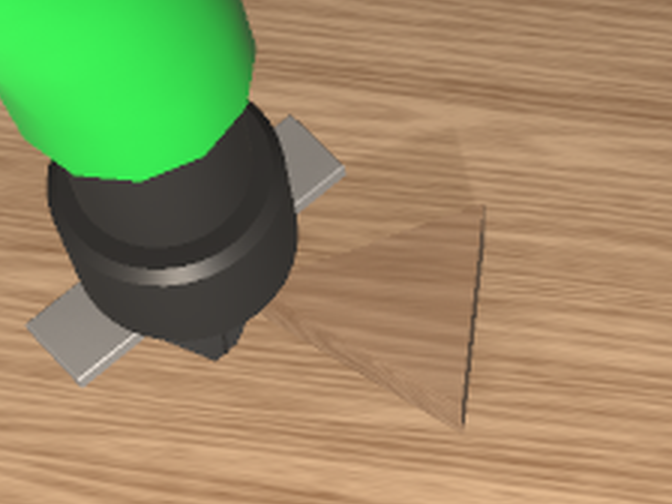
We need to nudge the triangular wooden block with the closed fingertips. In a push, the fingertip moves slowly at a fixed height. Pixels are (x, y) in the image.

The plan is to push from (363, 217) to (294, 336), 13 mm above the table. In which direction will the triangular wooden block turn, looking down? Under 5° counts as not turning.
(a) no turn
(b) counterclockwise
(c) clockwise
b
